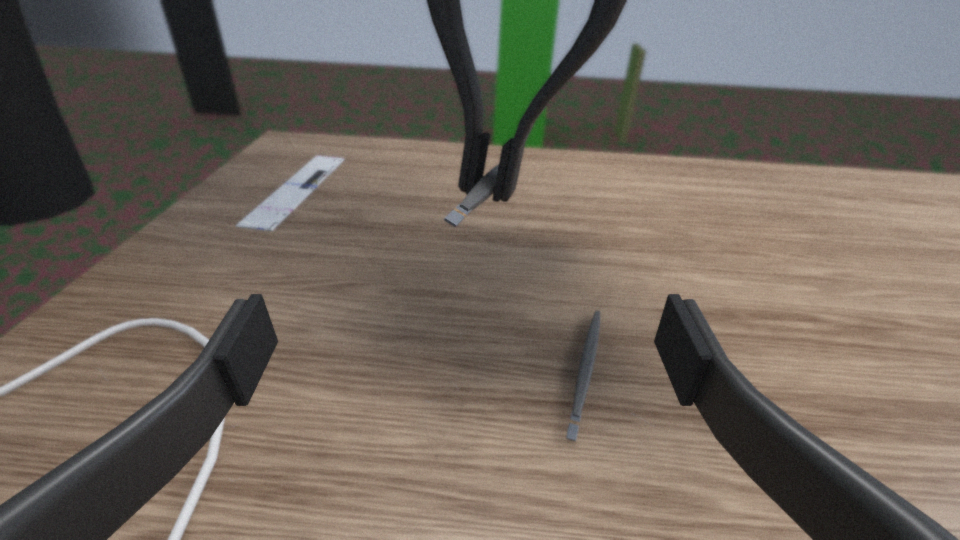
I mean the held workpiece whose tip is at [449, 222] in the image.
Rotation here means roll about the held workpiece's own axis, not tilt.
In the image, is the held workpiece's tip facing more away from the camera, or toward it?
toward
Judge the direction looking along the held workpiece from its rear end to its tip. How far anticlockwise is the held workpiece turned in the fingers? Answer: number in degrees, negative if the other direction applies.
18
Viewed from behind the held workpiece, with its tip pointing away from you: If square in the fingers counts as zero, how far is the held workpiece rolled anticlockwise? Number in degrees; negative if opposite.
18
